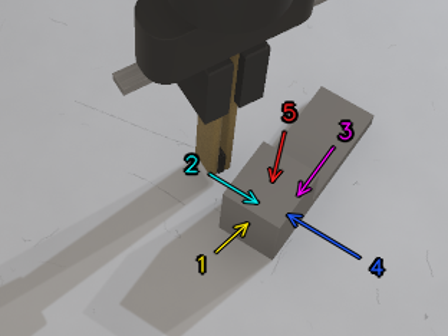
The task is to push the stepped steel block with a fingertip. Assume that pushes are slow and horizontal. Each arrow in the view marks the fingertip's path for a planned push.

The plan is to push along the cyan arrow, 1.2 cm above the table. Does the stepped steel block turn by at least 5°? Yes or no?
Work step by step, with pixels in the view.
The push goes from [209, 174] to [256, 202].
In the view, it goes mostly right.
The center of mass is at [282, 184]. Projected to the push's height, it's at [281, 188].
The push's line passes below the center of mass.
Pushing right, below the center of mass, turns it counterclockwise.
Answer: Yes
